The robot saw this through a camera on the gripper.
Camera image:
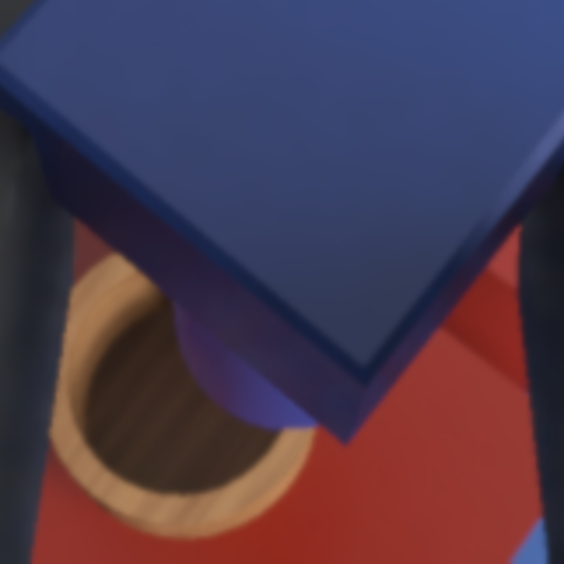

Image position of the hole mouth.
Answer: (181, 376)

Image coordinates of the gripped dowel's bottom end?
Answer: (289, 312)

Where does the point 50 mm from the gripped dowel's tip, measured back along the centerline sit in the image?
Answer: (322, 65)

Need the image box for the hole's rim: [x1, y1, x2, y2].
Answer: [66, 261, 295, 496]

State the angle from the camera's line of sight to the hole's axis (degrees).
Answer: 7.7°

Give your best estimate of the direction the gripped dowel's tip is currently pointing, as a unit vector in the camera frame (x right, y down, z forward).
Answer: [-0.03, 0.42, 0.91]

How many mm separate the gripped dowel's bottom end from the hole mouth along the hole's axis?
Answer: Hard to tell when looking along the axis: probably 15 to 33 mm. A look from the side would settle it.

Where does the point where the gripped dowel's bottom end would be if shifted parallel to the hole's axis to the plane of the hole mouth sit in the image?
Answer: (283, 378)

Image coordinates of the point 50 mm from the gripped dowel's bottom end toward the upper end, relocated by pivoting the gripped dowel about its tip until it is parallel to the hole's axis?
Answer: (307, 106)

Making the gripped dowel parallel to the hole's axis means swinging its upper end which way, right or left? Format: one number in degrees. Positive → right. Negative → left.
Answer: -0.7

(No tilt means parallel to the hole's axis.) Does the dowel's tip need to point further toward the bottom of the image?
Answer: No

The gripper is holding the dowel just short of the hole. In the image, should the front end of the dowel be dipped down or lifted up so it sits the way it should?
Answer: up

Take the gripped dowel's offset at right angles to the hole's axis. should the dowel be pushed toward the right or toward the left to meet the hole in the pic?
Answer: toward the left
